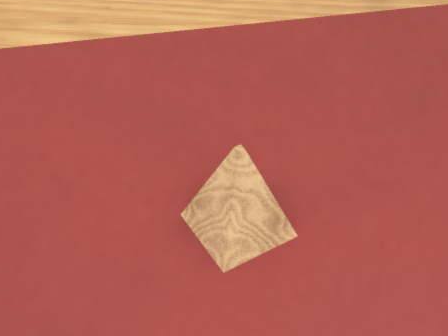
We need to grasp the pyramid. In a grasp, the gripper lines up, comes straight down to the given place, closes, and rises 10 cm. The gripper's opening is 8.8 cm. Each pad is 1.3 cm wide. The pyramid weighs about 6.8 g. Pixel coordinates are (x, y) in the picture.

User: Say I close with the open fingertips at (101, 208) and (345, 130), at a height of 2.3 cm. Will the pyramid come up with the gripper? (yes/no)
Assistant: yes
